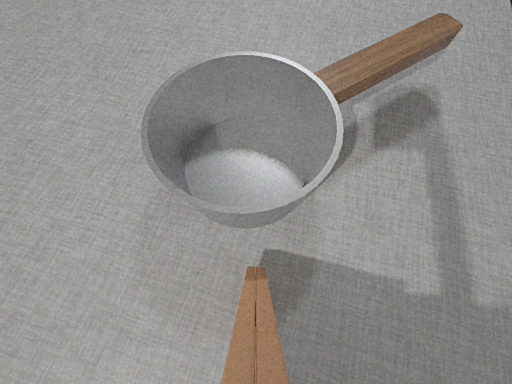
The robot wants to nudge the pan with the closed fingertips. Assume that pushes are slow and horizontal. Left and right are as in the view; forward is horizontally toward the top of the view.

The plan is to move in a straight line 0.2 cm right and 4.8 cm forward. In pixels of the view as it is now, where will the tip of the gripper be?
[257, 199]

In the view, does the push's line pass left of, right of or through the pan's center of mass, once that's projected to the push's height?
Through it

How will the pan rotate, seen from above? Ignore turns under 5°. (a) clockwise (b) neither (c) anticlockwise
b
